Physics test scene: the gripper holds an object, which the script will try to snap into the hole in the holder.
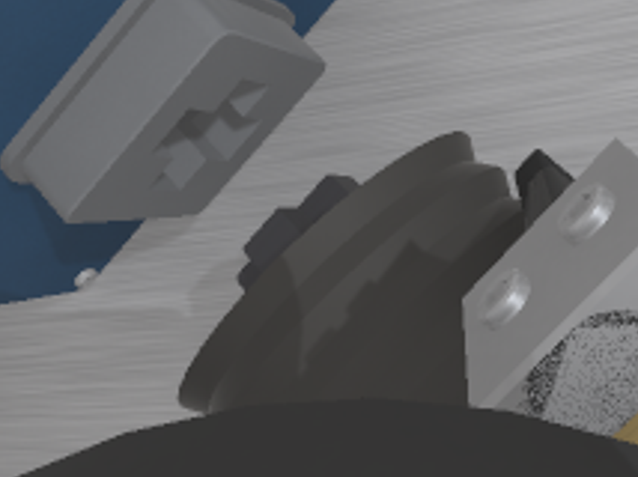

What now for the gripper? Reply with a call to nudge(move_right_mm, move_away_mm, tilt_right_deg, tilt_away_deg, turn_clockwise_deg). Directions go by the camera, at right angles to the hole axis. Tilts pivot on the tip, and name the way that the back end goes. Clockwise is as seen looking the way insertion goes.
nudge(-0.1, -0.3, 0, 0, 0)
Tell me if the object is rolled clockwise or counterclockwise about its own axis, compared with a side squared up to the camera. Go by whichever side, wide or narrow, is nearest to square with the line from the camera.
Counterclockwise
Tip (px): (292,224)
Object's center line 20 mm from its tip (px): (383,324)
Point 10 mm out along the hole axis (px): (251,182)
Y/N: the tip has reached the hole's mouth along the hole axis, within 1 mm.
No
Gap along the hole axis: 19.0 mm
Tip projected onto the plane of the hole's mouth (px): (211,136)
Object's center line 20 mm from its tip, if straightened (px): (383,324)
